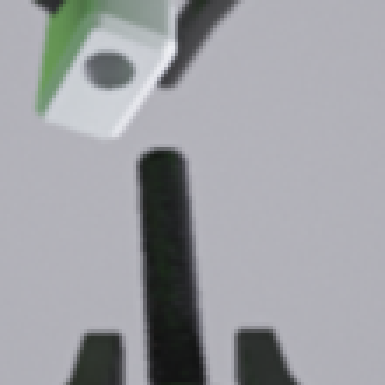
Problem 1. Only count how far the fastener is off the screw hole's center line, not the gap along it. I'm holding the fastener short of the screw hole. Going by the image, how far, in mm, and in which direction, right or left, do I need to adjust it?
10.8 mm, left
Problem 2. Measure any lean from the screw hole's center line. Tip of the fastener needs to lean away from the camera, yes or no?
Yes
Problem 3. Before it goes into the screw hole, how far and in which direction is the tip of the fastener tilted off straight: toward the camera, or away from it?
3° toward the camera
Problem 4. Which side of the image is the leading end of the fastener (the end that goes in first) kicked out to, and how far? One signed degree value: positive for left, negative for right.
3°
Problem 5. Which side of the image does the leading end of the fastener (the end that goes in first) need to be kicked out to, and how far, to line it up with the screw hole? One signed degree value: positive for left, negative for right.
-3°
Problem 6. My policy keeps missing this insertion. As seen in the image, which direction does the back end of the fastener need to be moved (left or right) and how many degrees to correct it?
Left, 3 degrees
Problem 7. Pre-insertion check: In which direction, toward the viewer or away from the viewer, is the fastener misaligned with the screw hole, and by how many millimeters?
Away from the viewer, 2.4 mm
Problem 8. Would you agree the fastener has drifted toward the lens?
No
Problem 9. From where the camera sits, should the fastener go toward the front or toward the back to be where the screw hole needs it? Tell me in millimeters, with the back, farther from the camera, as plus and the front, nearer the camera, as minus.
-2.4 mm
